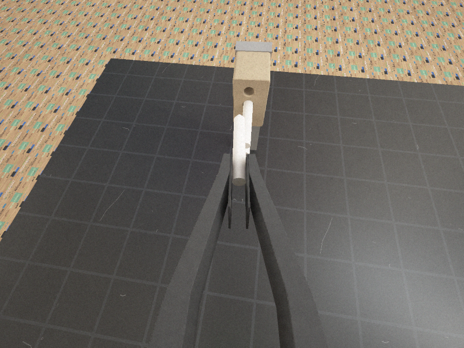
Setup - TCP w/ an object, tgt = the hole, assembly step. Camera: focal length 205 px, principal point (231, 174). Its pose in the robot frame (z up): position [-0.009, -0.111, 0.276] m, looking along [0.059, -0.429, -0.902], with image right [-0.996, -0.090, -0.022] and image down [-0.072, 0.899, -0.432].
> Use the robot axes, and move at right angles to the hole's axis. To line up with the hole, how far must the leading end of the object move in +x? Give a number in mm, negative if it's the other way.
-6.3

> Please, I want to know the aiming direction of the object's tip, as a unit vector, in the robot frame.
[0.07, -0.98, -0.19]

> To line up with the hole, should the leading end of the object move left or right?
Right

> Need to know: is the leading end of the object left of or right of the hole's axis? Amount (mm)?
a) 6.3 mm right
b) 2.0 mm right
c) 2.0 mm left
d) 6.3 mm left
d

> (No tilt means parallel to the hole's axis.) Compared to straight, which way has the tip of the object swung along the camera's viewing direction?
Away from the camera
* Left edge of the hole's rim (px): (243, 91)
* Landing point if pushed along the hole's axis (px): (241, 91)
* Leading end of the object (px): (239, 115)
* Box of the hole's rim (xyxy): [243, 88, 254, 96]
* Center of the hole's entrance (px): (249, 92)
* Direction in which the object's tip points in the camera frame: [0.03, -0.80, 0.60]

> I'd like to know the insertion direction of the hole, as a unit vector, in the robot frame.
[0.00, -1.00, 0.00]
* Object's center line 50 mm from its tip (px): (239, 163)
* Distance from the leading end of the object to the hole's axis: 6.3 mm
